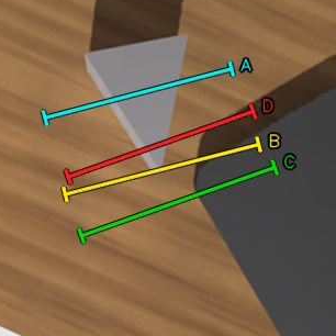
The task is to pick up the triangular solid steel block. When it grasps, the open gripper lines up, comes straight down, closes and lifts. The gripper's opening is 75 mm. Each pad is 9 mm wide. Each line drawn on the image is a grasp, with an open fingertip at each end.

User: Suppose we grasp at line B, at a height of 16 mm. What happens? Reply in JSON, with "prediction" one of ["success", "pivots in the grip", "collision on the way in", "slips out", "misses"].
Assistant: {"prediction": "success"}
